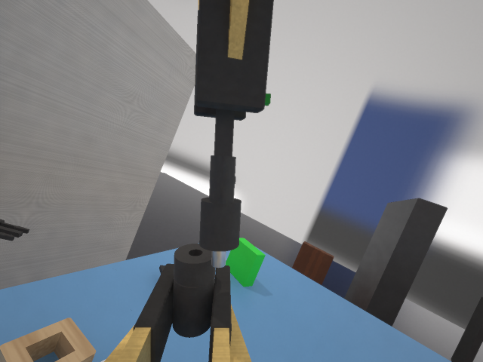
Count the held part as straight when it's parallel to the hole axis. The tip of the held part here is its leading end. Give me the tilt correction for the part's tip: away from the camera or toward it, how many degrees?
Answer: Away from the camera, 4°
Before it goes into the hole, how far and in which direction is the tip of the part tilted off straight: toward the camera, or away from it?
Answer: 4° toward the camera
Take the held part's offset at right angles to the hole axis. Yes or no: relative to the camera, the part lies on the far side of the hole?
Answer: No
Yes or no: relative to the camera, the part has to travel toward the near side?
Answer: No
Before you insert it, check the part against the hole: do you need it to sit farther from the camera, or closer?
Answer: Farther
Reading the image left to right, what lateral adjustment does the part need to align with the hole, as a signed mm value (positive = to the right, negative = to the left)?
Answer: -6.7 mm
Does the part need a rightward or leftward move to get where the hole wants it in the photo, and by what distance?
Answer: Leftward, 6.7 mm
